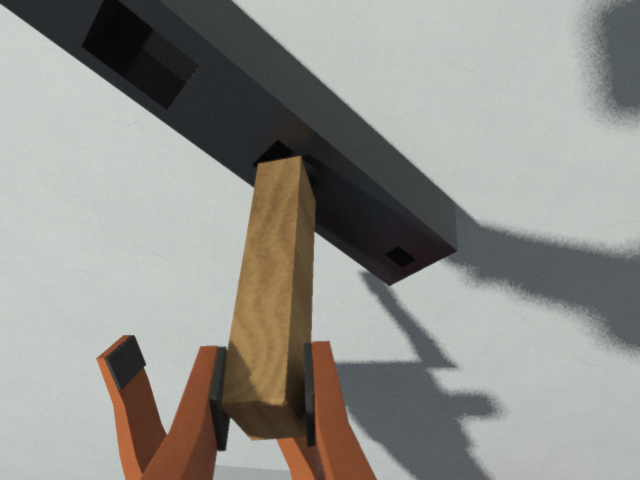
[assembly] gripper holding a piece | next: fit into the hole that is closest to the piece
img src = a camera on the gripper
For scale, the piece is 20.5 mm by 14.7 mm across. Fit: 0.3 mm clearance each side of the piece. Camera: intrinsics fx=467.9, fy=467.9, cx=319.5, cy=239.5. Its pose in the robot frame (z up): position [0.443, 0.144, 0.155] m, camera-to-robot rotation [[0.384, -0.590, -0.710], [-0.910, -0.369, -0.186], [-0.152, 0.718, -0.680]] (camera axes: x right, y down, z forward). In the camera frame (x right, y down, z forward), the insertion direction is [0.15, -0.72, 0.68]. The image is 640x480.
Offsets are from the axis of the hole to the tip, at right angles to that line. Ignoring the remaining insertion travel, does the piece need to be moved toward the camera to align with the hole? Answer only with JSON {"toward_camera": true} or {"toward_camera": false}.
{"toward_camera": true}

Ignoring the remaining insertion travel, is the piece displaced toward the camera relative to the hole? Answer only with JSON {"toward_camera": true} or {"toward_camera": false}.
{"toward_camera": false}

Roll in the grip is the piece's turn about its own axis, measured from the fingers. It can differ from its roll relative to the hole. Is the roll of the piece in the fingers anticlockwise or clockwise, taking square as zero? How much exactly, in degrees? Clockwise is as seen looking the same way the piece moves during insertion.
Anticlockwise, 14 degrees

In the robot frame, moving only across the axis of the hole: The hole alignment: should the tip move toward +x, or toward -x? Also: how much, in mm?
+x, 1.6 mm

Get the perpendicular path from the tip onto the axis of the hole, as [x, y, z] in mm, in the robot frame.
[1.6, 1.2, 0.0]

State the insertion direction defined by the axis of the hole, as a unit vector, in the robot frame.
[0.00, 0.00, -1.00]

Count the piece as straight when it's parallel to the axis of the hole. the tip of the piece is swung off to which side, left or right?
left

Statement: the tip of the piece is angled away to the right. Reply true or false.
false

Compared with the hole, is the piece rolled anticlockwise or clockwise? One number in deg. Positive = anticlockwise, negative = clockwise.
-36

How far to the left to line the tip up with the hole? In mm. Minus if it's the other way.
+1.0

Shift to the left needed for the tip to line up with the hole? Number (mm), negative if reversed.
+1.0

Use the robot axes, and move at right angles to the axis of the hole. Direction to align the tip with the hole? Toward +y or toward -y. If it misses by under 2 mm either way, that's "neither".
neither
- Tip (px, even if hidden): [288, 181]
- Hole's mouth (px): [288, 170]
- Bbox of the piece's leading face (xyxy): [261, 156, 312, 204]
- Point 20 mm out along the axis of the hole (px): [276, 209]
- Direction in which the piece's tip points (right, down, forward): [0.01, -0.73, 0.68]
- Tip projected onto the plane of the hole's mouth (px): [290, 175]
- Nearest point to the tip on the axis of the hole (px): [286, 177]
